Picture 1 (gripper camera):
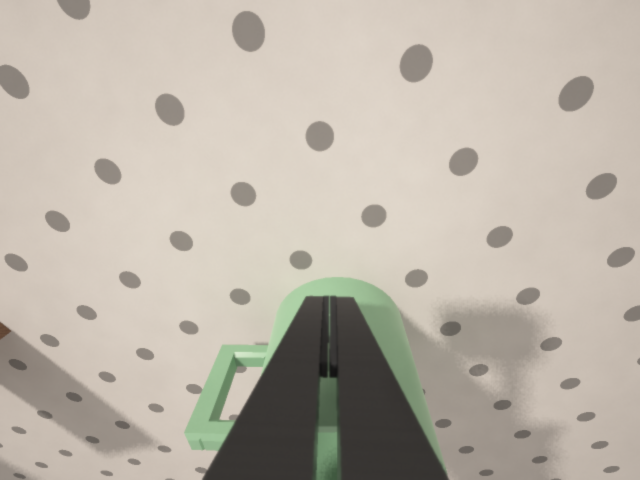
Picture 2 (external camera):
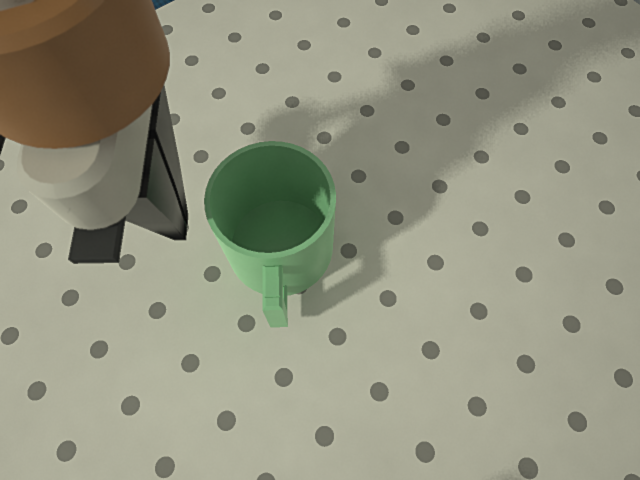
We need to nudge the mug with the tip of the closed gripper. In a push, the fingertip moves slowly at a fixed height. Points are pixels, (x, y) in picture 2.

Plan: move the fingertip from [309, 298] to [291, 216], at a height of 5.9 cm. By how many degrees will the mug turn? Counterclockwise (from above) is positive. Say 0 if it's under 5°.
24
